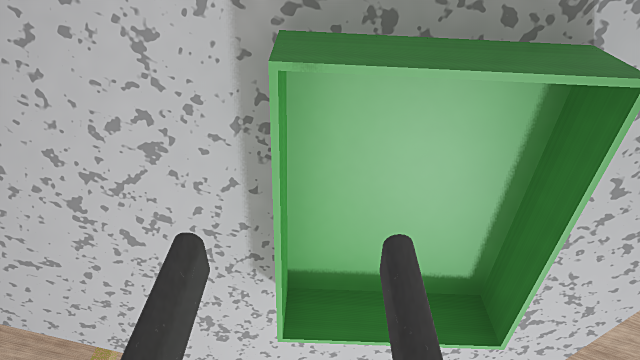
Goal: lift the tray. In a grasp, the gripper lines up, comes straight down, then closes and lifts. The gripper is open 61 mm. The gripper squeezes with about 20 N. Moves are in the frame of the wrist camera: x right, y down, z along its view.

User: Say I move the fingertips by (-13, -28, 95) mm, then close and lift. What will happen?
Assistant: It's held firmly, and lifts cleanly.

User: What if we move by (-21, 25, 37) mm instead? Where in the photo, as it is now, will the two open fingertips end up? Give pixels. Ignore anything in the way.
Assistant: (184, 292) and (320, 293)

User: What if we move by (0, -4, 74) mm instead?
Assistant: (247, 219) and (359, 220)
